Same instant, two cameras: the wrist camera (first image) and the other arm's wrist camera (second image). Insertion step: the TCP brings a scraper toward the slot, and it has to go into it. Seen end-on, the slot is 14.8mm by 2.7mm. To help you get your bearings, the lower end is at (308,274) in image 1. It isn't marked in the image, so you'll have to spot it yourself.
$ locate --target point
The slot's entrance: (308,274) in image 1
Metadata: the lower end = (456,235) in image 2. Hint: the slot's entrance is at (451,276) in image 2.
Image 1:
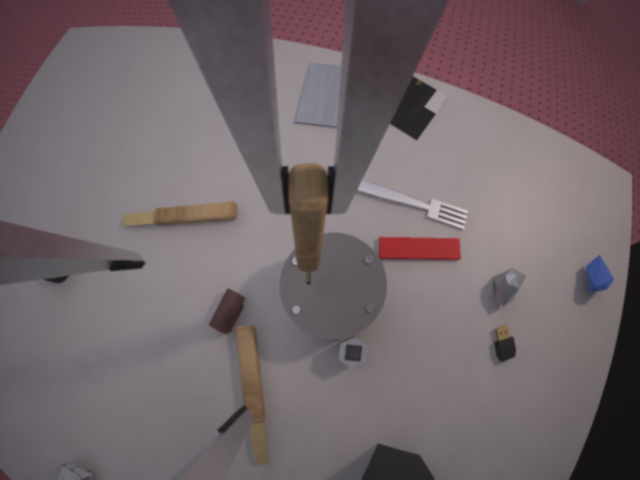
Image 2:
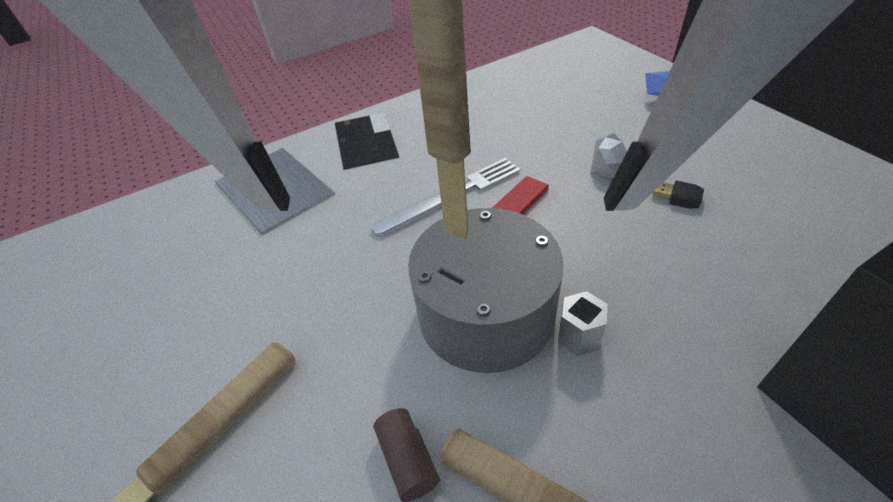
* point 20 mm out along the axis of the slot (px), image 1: (305,270)
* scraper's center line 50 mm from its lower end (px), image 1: (308,253)
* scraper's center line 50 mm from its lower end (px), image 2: (447,138)
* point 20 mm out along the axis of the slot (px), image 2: (448,249)
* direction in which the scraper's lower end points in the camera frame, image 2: [0.08, 0.75, 0.65]
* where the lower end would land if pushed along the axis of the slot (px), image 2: (460,276)
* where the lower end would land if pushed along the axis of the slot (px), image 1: (311,280)
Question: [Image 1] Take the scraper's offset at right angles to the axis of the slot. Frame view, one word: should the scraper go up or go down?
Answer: up
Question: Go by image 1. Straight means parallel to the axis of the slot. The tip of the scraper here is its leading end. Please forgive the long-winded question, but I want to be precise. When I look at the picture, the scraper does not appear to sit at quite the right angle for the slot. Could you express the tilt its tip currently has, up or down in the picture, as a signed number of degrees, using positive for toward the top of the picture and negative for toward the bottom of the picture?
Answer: -4°
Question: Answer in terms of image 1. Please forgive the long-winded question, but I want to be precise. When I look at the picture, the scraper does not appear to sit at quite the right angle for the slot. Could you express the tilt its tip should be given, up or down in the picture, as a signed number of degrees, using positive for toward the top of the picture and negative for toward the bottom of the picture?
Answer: +4°
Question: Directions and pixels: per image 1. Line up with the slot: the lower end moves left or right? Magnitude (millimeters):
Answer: left, 2.5 mm
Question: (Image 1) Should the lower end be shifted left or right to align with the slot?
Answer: left
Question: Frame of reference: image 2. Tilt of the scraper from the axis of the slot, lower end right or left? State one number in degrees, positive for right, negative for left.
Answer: 0
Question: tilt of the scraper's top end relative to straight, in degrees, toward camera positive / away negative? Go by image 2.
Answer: -7°
